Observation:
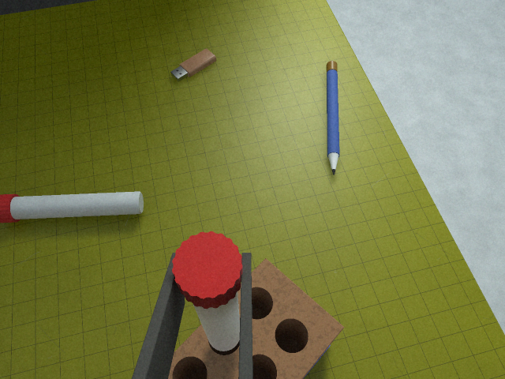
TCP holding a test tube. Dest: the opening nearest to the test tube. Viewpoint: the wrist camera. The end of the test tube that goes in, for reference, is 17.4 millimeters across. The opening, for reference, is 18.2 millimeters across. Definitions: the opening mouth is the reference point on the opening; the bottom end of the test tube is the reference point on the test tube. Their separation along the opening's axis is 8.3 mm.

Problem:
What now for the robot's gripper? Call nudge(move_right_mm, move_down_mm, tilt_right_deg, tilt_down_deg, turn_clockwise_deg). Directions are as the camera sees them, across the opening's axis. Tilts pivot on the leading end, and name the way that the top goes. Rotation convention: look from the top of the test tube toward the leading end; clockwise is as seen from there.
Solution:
nudge(-0.1, 0.1, 0, 0, 0)
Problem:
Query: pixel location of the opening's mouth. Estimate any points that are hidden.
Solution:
(224, 337)
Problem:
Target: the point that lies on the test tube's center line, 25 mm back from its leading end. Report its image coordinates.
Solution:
(221, 323)
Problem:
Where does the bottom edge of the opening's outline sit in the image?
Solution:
(224, 355)
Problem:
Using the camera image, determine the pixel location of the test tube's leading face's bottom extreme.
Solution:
(223, 349)
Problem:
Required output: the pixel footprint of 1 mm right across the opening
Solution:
1.8
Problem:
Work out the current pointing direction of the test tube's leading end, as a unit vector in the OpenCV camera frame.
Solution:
[0.00, 0.50, 0.87]
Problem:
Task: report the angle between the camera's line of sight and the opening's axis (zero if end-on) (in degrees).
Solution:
11
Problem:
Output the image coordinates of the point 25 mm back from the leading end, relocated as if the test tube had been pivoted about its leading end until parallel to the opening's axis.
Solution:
(221, 323)
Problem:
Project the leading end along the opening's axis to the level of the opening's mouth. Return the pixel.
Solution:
(224, 337)
